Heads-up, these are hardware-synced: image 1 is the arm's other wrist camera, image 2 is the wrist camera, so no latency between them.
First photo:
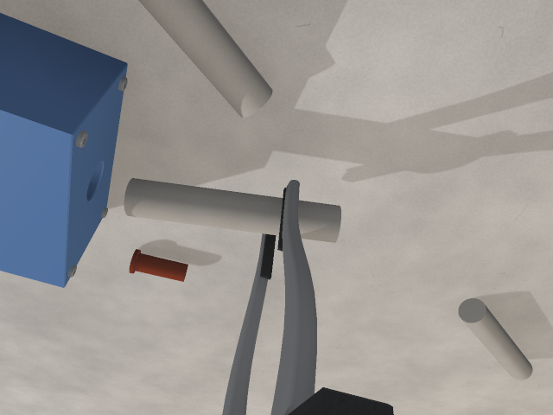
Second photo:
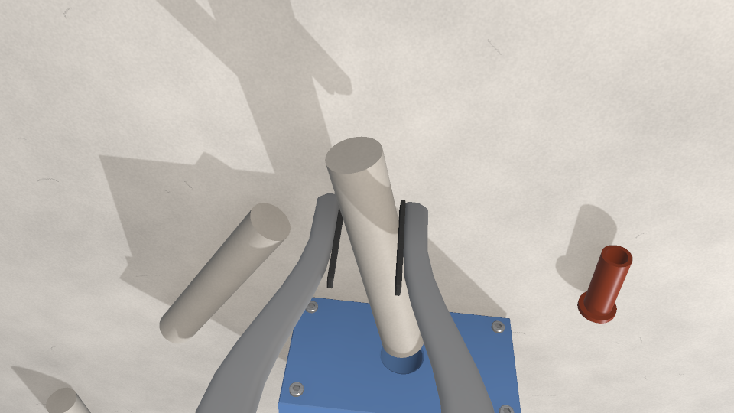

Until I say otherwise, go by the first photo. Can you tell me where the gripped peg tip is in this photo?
x=131, y=197
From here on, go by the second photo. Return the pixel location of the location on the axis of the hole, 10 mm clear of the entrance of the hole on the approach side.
x=404, y=339
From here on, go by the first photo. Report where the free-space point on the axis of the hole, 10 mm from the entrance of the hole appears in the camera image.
x=120, y=189
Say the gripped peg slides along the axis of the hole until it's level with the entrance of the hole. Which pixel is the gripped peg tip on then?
x=92, y=184
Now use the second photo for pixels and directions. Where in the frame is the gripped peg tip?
x=403, y=338
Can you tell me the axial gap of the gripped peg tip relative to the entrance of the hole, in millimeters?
15.1
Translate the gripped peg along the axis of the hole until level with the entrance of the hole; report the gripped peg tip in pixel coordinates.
x=398, y=361
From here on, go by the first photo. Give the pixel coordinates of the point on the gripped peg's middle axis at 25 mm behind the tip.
x=193, y=205
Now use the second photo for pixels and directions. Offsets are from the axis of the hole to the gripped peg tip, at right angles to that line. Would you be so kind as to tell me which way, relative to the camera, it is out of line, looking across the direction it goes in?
Toward the camera
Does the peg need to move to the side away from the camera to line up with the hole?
Yes
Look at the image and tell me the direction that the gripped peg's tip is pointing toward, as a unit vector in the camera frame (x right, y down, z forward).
[0.19, 0.72, 0.66]
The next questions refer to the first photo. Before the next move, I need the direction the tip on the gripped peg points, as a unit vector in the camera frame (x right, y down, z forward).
[-0.99, -0.13, -0.03]
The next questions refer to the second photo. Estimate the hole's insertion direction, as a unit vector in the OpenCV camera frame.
[-0.07, 0.71, 0.70]
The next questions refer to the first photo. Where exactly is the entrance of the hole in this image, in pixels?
x=95, y=180
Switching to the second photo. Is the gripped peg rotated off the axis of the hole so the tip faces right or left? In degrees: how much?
15 degrees right
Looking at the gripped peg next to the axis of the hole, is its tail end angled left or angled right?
left
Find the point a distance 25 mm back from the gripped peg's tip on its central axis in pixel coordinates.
x=391, y=294
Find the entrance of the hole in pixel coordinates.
x=401, y=353
